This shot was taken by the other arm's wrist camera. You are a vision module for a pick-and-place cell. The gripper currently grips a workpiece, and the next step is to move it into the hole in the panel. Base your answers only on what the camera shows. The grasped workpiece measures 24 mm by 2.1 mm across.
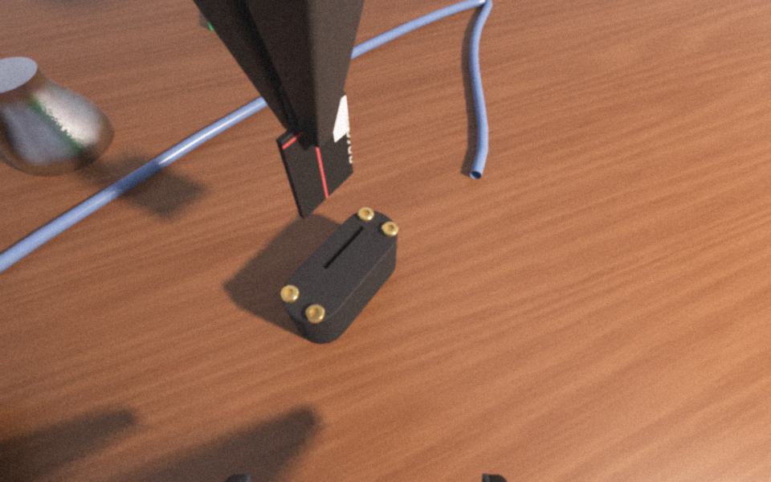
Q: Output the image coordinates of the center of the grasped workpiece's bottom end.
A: [327, 194]

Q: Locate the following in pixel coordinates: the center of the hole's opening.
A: [343, 246]

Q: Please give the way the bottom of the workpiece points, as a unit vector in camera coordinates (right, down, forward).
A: [0.00, 0.53, 0.85]

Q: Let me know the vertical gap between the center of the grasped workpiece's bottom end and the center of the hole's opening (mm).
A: 36.2

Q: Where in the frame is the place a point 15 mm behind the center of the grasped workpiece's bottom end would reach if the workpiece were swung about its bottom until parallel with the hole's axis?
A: [321, 161]

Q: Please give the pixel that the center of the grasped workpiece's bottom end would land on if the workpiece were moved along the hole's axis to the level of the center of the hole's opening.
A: [338, 251]

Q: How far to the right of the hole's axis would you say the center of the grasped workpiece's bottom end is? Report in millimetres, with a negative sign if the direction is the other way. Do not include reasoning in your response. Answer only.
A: -2.5

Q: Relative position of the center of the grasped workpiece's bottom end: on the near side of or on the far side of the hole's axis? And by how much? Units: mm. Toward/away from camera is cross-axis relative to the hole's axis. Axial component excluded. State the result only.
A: 1.8 mm to the near side

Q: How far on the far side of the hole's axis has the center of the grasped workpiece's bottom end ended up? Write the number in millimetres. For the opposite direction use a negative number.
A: -1.8
